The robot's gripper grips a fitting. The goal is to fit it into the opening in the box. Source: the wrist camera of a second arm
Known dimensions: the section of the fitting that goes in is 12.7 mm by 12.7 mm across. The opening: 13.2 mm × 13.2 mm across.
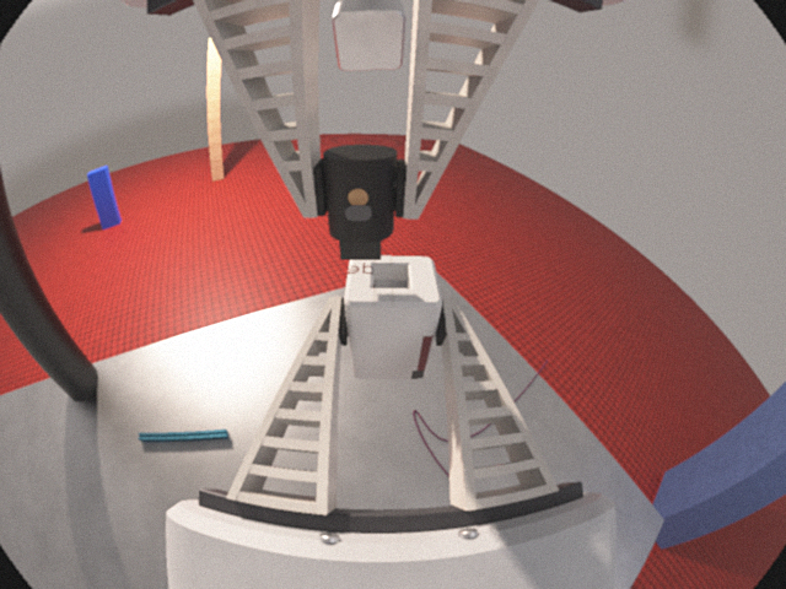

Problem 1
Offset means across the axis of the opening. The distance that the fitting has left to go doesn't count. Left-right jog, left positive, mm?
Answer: -10.0 mm
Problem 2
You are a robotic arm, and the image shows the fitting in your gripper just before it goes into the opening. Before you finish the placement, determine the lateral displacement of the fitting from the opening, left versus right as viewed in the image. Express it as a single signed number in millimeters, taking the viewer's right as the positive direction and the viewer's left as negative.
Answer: -10.0 mm
